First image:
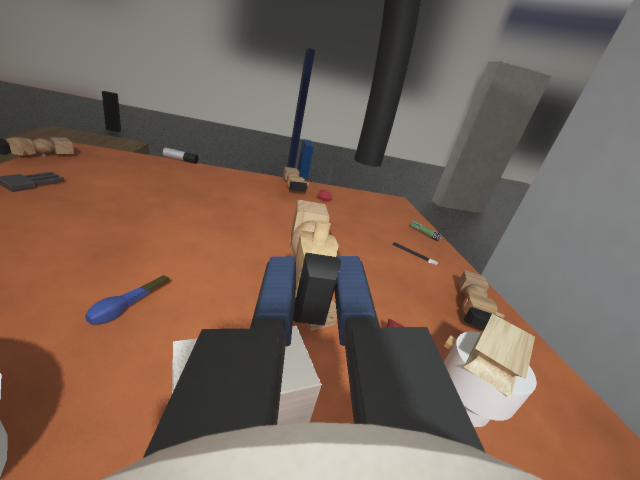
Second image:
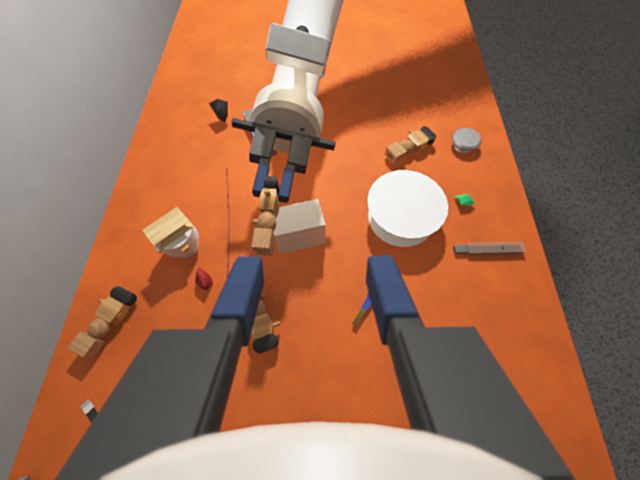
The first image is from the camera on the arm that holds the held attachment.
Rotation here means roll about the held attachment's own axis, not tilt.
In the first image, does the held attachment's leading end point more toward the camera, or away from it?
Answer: Away

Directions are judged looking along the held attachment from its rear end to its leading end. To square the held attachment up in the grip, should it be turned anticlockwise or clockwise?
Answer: Anticlockwise
